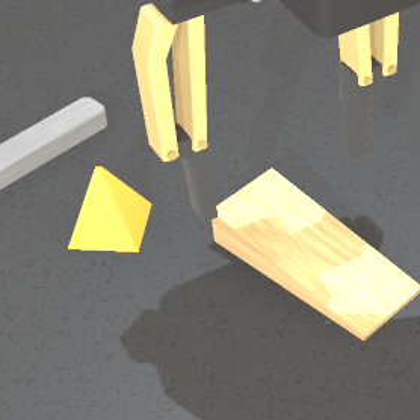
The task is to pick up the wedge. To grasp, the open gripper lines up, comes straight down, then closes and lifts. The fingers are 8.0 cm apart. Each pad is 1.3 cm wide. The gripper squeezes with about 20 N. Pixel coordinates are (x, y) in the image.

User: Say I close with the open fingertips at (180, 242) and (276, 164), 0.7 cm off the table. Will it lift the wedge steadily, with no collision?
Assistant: No
